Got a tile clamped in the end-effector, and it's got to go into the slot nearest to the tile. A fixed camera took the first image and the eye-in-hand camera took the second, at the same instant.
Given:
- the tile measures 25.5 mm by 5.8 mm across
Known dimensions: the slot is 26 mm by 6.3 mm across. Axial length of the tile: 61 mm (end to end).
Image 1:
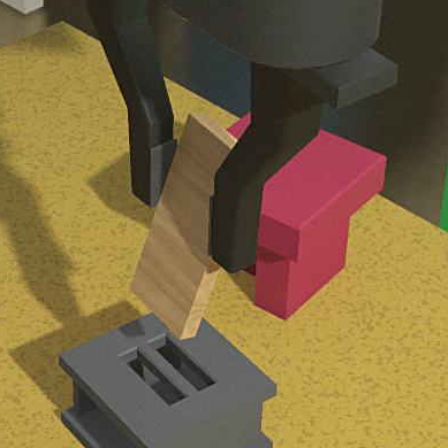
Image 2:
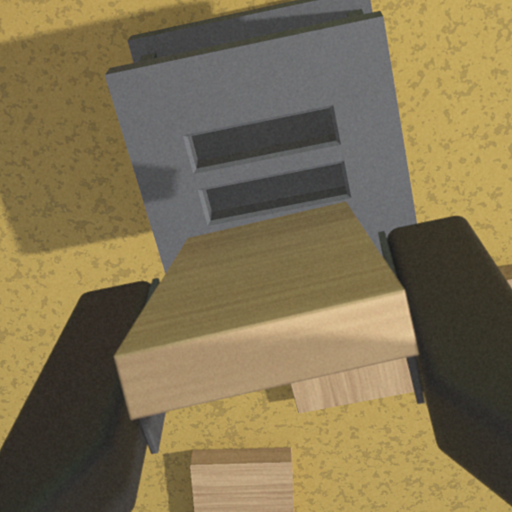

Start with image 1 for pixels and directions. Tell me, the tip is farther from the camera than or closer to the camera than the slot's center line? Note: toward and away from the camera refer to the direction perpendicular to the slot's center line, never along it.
Farther
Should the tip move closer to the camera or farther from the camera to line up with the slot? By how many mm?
2 mm closer
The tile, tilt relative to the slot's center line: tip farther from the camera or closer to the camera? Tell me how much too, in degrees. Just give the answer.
7° closer
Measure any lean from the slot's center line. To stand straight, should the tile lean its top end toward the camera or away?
toward
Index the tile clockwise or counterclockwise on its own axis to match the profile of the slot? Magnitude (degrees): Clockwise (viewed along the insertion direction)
1° clockwise
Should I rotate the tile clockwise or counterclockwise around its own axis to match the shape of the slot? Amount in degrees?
1° clockwise
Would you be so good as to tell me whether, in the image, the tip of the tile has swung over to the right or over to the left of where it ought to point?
It has swung 16° over to the left.
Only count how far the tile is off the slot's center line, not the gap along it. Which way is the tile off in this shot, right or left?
It's off to the right.
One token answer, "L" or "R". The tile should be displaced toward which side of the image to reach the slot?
L
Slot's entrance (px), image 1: (152, 375)
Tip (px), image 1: (161, 312)
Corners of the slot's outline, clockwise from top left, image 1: (120, 355), (137, 347), (186, 395), (169, 404)
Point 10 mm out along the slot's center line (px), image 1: (152, 350)
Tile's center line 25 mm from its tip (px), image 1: (186, 243)
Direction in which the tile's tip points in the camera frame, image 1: [-0.29, 0.84, 0.45]
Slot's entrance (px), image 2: (274, 193)
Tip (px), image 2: (270, 237)
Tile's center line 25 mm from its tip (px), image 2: (269, 269)
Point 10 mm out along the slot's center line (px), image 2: (274, 217)
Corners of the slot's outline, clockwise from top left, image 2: (201, 191), (341, 164), (347, 195), (210, 222)
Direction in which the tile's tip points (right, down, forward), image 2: [0.00, -0.11, 0.99]
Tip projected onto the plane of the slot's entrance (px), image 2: (271, 179)
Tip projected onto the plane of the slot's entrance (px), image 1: (160, 371)
